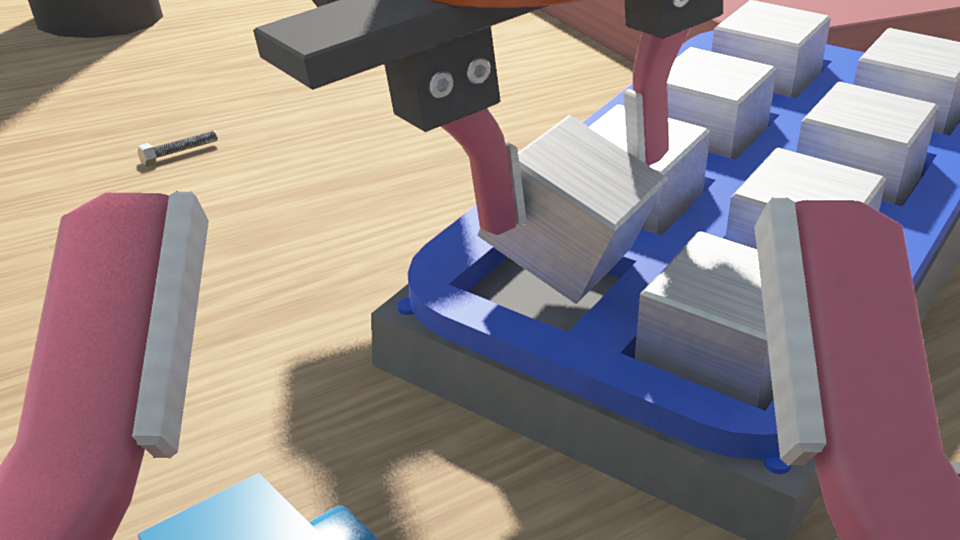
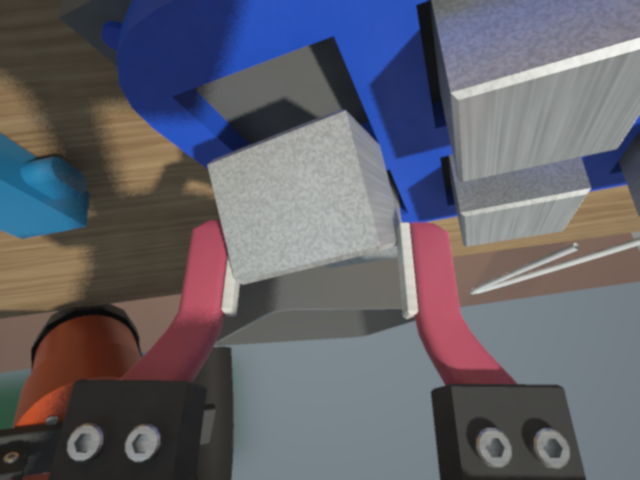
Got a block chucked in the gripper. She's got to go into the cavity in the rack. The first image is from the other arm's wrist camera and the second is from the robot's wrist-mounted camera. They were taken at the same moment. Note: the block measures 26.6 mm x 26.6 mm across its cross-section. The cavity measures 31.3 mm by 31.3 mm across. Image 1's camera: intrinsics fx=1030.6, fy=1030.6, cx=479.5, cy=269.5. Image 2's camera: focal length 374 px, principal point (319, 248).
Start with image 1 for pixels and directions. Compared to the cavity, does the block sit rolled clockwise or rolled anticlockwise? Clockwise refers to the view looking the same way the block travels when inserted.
anticlockwise
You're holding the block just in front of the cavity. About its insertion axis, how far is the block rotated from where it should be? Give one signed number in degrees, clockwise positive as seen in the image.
-2°
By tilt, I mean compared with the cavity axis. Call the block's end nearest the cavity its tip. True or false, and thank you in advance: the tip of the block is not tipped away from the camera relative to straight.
False
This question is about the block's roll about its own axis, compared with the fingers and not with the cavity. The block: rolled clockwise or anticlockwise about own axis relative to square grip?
anticlockwise
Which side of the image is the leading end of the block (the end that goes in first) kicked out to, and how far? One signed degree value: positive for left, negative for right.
19°
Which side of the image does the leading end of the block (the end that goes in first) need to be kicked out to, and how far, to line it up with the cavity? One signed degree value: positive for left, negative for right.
-19°
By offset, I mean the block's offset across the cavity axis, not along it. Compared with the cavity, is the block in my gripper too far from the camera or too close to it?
It's too far from the camera.
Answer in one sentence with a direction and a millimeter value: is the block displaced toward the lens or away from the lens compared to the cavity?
It is displaced 1.5 mm away from the lens.
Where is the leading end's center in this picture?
(554, 245)
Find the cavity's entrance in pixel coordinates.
(543, 272)
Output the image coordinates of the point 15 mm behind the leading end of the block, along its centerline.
(578, 195)
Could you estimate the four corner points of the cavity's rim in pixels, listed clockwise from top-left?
(448, 284), (523, 221), (637, 260), (567, 332)
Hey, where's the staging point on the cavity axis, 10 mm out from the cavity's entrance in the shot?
(544, 235)
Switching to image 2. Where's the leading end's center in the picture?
(301, 150)
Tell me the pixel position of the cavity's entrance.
(287, 122)
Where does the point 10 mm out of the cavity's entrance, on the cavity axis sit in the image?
(288, 165)
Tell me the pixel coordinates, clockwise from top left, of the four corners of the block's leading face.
(212, 159), (341, 108), (374, 142), (276, 177)
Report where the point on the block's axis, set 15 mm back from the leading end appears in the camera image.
(319, 222)
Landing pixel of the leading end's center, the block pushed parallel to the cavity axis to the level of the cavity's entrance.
(300, 122)
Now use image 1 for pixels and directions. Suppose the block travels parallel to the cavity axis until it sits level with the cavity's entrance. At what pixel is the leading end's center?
(553, 269)
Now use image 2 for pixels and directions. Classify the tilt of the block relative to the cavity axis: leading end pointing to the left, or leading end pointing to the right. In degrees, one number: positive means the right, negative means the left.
-12
